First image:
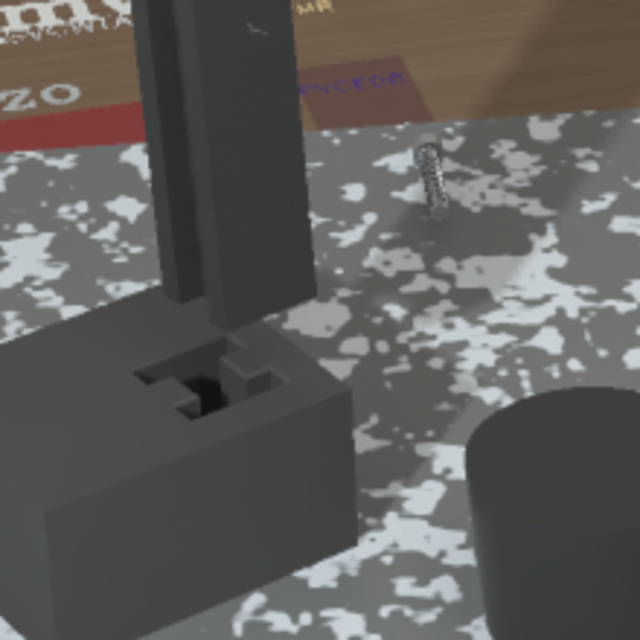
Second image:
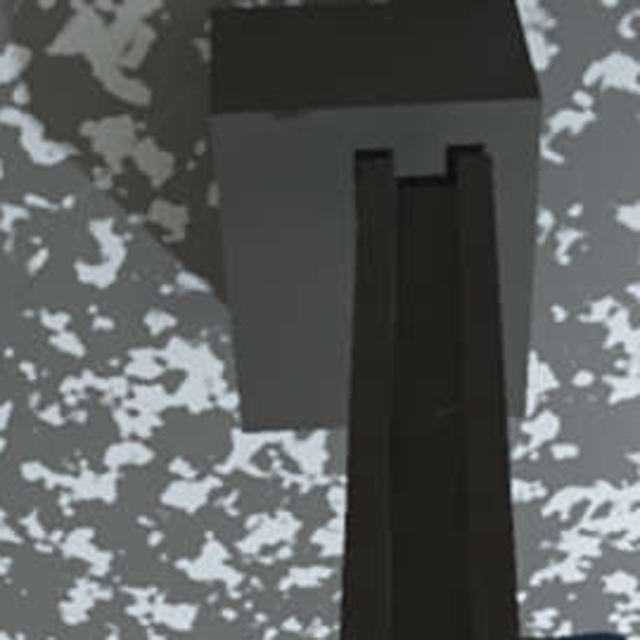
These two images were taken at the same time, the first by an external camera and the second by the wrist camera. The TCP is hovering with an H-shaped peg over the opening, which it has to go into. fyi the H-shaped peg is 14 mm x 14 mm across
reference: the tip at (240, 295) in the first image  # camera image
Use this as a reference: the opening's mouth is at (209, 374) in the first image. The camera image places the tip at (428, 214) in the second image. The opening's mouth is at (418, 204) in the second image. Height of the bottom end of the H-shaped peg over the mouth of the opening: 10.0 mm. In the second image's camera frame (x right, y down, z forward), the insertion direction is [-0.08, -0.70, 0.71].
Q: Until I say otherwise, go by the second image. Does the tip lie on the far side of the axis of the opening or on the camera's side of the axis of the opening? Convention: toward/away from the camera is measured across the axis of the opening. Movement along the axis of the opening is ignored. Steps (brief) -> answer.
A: The second image: tip at (428, 214), opening at (418, 204)
The first image: tip at (240, 295), opening at (209, 374)
Let g be the gap along the axis, d the offset away from the second image's camera, and s the offset to the right in the second image
s ≈ 0.9 mm
In the second image it looks 1.2 mm out along the axis: 0.55 g + 0.84 d = 1.2
In the first image it looks 9.7 mm out along the axis: 0.84 g - 0.33 d - 0.42 s = 9.7
Solving: g = 10.0 mm, d = -5.1 mm
=> camera's side

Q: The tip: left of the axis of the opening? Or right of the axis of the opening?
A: right

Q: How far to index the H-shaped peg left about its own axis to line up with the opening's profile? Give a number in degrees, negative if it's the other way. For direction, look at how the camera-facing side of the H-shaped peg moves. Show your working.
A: Across its tip, its midline runs from (364, 216) to (493, 211)
Matched to the opening, that would run from (363, 214) to (493, 213)
So it's rolled about 3° left
=> -3

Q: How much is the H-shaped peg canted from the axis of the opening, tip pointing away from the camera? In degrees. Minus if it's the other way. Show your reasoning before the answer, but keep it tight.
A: If it were straight, the H-shaped peg would be seen about 34° from end-on
It's seen about 33° from end-on
Its tail end leans 34 - 33 = 1° towards the camera, so its tip points away from the camera
=> +1

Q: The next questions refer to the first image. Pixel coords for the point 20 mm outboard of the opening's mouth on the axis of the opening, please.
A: (200, 239)

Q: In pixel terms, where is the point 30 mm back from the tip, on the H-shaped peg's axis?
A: (218, 77)

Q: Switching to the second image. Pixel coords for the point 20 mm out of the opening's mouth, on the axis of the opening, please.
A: (434, 308)

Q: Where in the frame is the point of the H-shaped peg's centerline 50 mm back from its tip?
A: (431, 529)

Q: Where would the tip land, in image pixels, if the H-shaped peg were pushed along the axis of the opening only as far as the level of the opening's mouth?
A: (420, 164)

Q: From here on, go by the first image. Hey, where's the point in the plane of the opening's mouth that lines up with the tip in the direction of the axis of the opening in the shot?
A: (244, 362)
